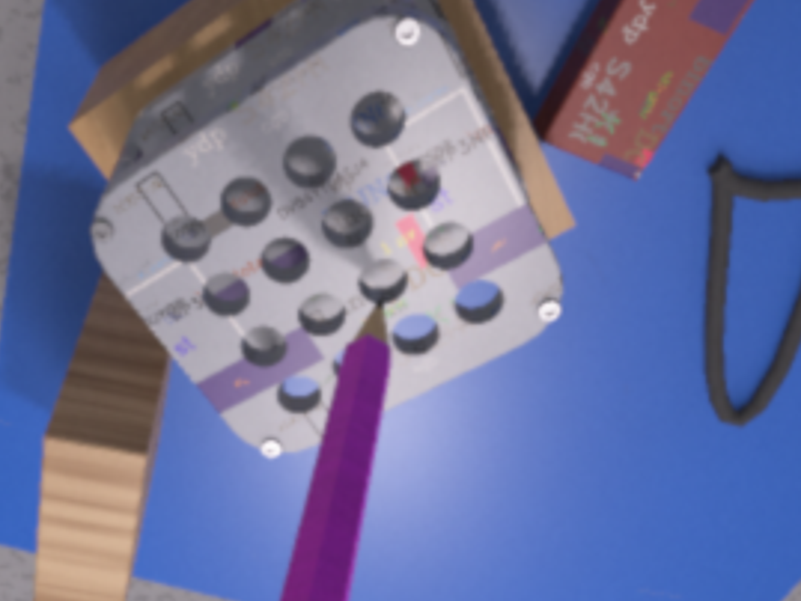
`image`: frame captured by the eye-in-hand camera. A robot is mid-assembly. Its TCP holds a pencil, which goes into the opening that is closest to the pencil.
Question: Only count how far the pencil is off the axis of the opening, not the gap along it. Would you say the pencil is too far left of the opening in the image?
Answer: Yes
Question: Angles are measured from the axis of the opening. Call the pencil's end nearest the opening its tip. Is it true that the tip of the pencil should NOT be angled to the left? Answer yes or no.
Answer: no
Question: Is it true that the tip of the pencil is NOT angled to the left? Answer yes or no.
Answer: yes
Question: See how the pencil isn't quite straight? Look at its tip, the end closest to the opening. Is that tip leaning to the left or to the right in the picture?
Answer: Right
